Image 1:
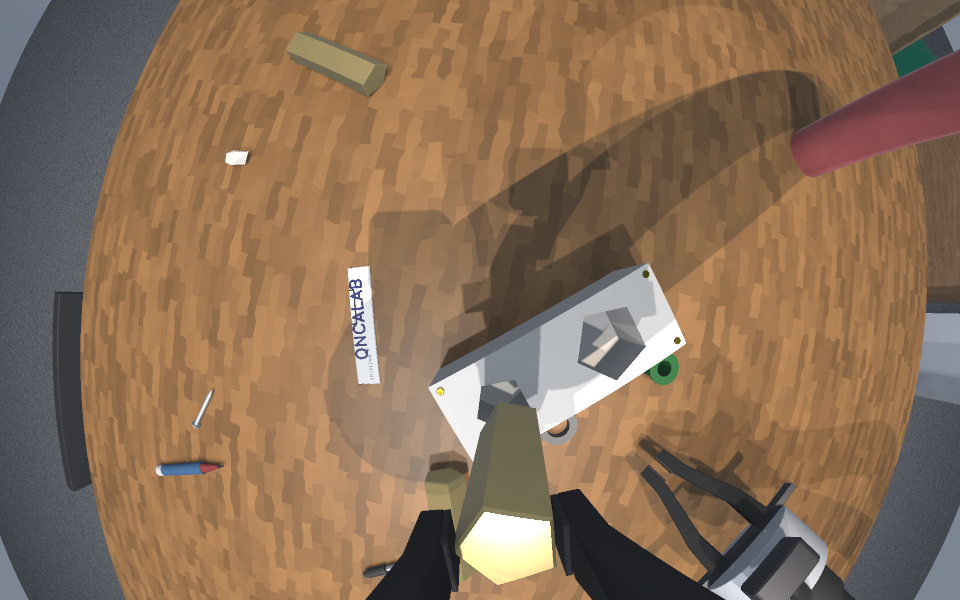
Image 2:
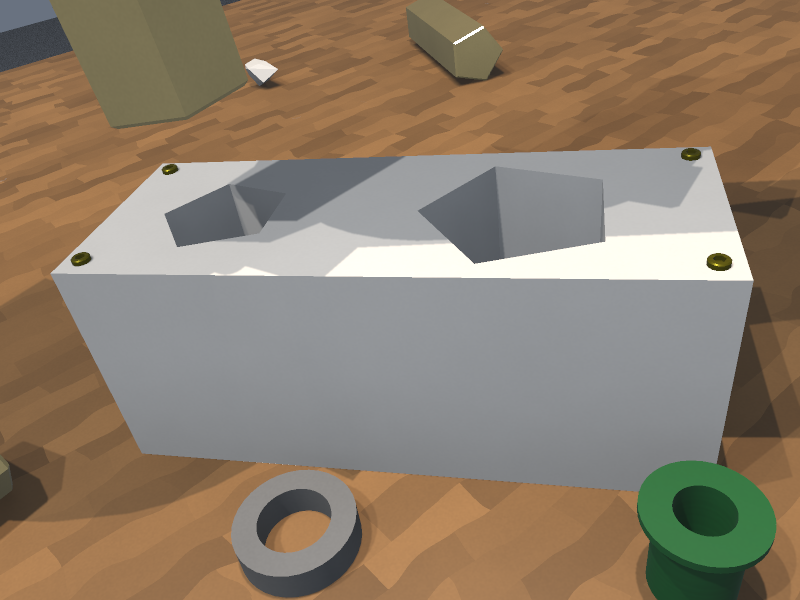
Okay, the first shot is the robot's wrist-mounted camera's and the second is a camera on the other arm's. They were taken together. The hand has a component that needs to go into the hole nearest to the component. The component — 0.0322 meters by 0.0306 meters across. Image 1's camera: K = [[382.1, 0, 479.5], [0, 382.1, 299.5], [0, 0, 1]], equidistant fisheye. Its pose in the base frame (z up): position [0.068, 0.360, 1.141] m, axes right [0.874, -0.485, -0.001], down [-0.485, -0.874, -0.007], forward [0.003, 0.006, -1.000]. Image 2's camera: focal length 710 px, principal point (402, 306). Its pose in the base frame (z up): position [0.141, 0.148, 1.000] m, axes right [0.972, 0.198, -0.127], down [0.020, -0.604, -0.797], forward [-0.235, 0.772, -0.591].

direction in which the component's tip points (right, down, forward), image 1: [0.09, -0.04, 1.00]
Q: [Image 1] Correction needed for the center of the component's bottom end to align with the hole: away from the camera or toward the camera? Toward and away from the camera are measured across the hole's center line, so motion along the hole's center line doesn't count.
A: toward
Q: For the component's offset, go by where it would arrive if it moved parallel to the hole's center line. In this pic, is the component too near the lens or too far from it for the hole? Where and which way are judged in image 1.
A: Too far
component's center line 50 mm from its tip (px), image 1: (510, 472)
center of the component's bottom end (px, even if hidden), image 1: (512, 428)
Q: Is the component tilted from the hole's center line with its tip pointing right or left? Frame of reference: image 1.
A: right
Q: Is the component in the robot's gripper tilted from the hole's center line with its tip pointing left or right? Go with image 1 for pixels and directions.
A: right
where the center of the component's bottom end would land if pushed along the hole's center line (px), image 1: (507, 411)
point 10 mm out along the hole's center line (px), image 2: (212, 179)
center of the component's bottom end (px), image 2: (180, 101)
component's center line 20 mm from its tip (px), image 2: (143, 13)
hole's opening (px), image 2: (223, 213)
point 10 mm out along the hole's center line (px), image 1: (503, 409)
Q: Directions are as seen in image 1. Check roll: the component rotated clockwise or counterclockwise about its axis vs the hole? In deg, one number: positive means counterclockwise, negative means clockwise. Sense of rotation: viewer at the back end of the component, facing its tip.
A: -21
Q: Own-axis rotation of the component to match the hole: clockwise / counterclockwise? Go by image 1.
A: counterclockwise
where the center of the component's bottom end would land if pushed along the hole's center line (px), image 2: (219, 222)
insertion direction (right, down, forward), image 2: [0.13, 0.80, 0.59]
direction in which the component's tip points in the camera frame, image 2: [0.22, 0.79, 0.57]
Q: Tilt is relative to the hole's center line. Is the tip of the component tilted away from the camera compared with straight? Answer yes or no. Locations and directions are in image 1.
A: no
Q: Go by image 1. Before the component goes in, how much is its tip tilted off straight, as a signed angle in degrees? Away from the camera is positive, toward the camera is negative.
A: -2°
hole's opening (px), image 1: (502, 405)
